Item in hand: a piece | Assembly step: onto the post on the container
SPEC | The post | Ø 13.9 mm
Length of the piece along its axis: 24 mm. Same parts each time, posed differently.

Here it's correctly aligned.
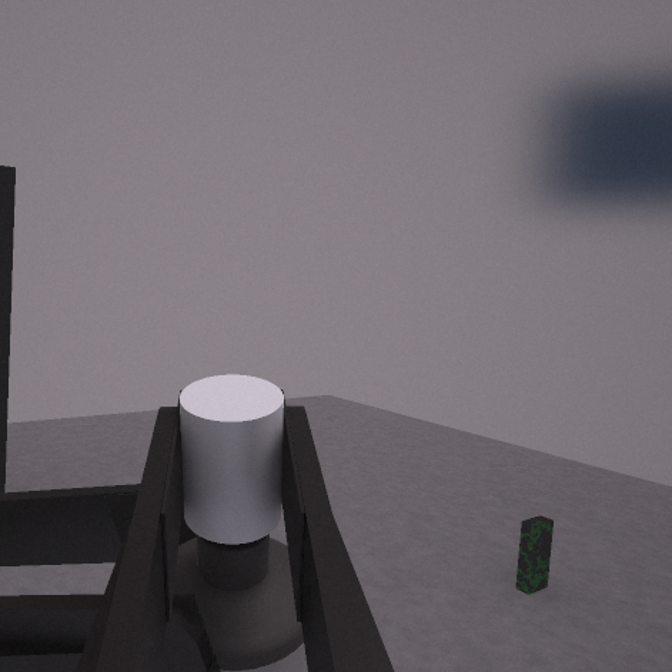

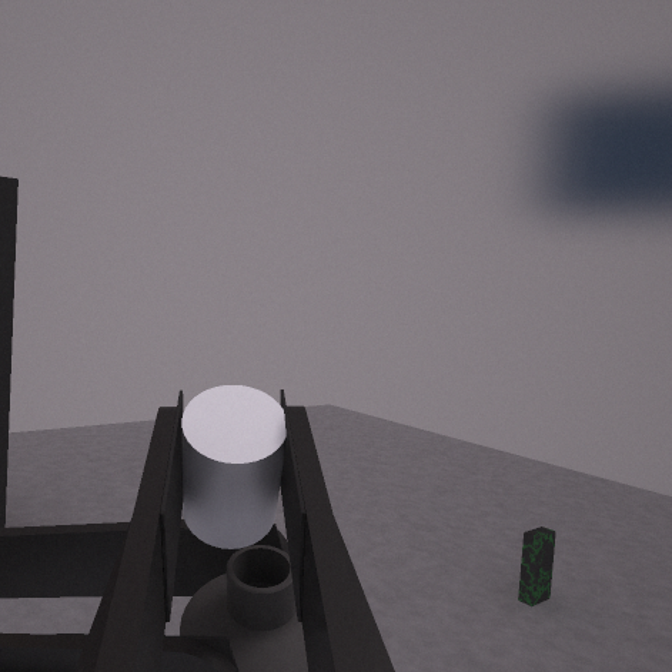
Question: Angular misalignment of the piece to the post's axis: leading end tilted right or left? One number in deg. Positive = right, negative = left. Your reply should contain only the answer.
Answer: -3

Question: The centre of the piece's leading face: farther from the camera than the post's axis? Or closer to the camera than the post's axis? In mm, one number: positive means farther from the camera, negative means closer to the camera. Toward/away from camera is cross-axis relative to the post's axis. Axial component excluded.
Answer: 2.0

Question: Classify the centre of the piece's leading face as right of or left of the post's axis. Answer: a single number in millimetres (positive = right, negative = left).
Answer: -6.2

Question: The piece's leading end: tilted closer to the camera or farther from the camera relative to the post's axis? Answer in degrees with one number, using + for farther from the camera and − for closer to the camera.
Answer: 19
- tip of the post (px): [261, 567]
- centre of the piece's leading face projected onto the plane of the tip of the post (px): [230, 560]
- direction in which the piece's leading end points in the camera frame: [-0.03, 0.79, 0.61]

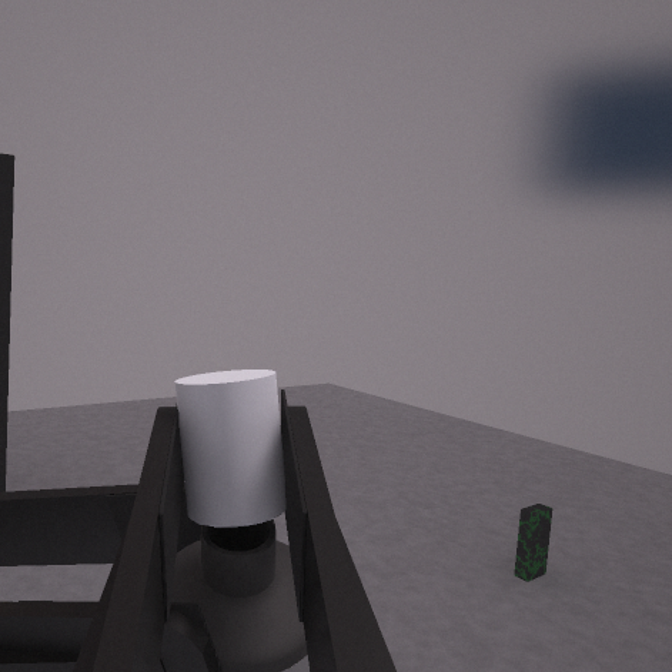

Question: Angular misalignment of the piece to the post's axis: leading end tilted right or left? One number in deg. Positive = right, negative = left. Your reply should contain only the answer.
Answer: 5

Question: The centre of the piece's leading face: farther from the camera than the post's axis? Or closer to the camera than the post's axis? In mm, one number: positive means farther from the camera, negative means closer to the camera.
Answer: 0.0

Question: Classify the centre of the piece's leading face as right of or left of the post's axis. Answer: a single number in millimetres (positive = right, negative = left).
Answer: -0.1

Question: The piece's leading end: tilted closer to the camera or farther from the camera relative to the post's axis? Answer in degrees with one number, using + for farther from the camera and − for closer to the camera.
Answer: -19
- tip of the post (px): [238, 530]
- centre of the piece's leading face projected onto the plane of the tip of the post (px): [237, 530]
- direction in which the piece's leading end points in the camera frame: [0.09, 1.00, 0.02]
